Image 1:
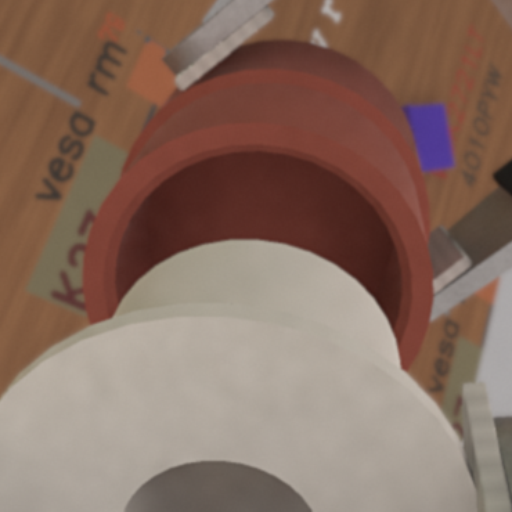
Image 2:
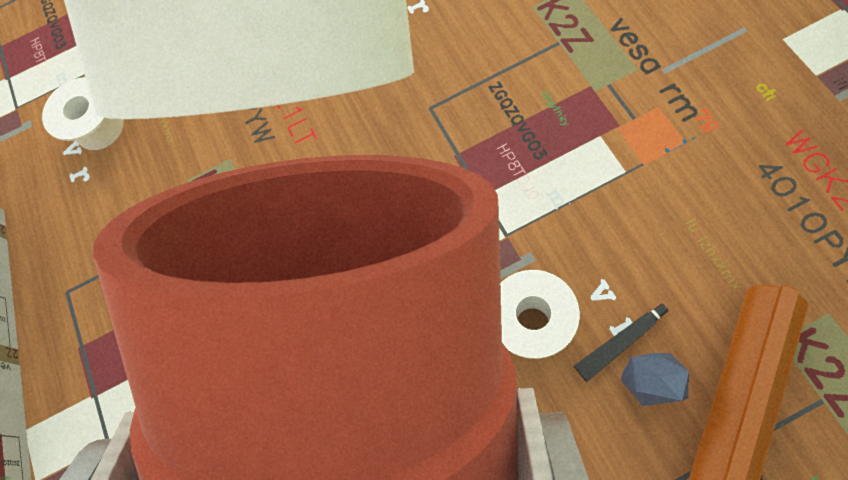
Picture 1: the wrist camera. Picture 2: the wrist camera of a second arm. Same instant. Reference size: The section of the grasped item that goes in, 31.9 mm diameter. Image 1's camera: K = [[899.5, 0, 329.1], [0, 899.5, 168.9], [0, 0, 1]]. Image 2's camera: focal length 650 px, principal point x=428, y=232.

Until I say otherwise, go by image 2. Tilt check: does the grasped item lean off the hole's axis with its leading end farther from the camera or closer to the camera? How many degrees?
Closer, 3 degrees
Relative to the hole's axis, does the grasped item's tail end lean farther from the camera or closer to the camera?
Farther
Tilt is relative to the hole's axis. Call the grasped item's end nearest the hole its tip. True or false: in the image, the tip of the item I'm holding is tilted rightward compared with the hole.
True
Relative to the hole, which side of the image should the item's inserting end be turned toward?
Left
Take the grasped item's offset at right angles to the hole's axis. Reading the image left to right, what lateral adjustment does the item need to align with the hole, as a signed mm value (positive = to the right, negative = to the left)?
+3 mm
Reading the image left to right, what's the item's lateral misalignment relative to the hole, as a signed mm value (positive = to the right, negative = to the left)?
-3 mm
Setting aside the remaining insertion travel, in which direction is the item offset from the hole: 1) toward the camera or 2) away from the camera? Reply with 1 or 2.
2
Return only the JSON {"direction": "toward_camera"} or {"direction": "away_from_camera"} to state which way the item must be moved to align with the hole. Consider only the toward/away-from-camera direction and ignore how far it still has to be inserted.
{"direction": "toward_camera"}
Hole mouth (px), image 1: x=257, y=292
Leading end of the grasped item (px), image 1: x=251, y=373
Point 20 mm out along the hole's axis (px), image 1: x=238, y=381
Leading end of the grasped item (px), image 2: x=262, y=88
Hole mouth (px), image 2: x=304, y=206
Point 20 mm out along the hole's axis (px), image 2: x=276, y=14
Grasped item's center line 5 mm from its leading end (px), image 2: x=252, y=38
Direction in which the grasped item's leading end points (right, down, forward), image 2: [0.11, 0.94, 0.33]
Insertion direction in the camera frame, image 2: [0.06, 0.93, 0.37]
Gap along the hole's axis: 13 mm
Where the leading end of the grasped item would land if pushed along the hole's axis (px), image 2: x=280, y=203
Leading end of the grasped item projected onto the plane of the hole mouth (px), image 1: x=262, y=317
